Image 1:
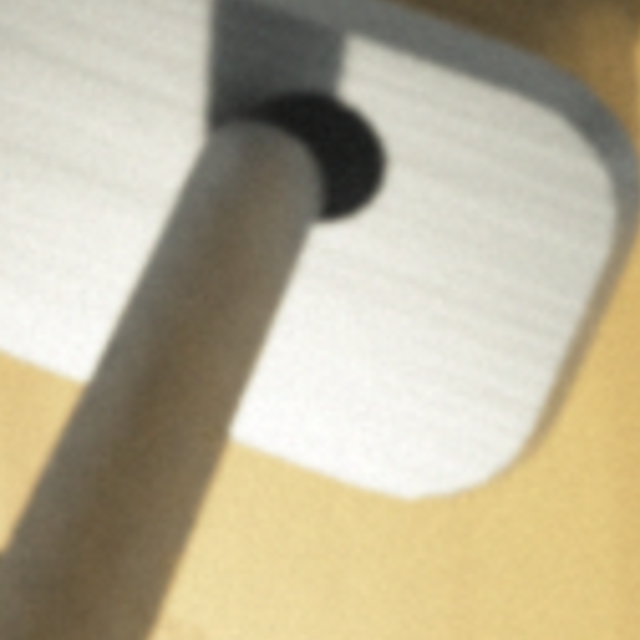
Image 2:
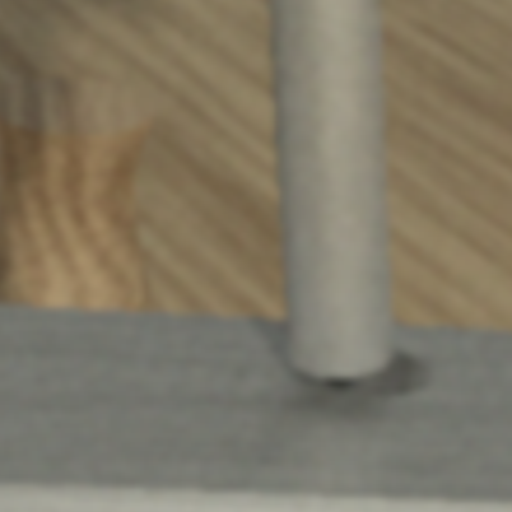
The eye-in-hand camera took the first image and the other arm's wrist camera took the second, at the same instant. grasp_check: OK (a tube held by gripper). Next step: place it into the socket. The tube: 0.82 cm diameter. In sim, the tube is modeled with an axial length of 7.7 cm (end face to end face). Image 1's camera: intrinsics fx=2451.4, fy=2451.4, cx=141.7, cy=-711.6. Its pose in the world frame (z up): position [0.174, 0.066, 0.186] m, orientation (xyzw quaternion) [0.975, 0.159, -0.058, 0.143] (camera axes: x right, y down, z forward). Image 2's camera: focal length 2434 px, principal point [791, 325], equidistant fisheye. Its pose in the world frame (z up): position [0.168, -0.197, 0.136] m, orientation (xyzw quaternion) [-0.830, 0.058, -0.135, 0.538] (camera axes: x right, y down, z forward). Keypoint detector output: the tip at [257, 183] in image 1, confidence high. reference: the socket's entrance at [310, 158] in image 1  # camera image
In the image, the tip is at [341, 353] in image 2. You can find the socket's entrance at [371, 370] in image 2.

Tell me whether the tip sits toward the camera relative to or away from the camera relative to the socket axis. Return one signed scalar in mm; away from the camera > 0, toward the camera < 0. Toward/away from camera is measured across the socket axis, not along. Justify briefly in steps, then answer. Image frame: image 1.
Image 1: tip at [257, 183], socket at [310, 158]
Image 2: tip at [341, 353], socket at [371, 370]
Let g be the gap along the axis, d the offset away from image 1's camera, and s the offset to the right in image 1
s ≈ -2.9 mm
In image 1 it looks 2.0 mm out along the axis: 0.57 g + 0.82 d + 0.01 s = 2.0
In image 2 it looks 1.0 mm out along the axis: 0.91 g - 0.4 d + 0.13 s = 1.0
Solving: g = 2.0 mm, d = 1.1 mm
So: +1.1

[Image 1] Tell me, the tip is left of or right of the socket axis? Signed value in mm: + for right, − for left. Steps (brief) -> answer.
Tip at [257, 183], socket at [310, 158]
Gap along the axis ≈ 2.0 mm
Pushed straight in, it lands at [261, 163]
Its miss has a component of 47.8 px left
Scale that way ≈ 16.34 px/mm
Offset = 47.8 / 16.34 = 2.9 mm
So: -2.9

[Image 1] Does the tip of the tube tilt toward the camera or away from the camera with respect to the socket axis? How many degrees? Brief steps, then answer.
If it were straight, the tube would be seen about 36° from end-on
It's seen about 36° from end-on
Its back end leans 36 - 36 = 0°
So: 0°

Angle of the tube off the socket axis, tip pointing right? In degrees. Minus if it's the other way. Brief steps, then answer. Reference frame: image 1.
Tip at [257, 183]
30 mm back along its center line: [107, 524]
If it were straight, that would be at [188, 552]
The difference has a component of 85.5 px left
At about 20.31 px/mm, that's 85.5 / 20.31 = 4.2 mm
Its back end leans asin(4.2 / 30) = 8° that way, so its tip points right
So: +8
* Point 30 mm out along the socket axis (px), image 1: [254, 519]
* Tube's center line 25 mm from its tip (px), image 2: [326, 48]
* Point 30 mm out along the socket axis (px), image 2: [411, 5]
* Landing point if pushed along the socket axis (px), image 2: [339, 377]

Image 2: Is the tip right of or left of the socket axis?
Left
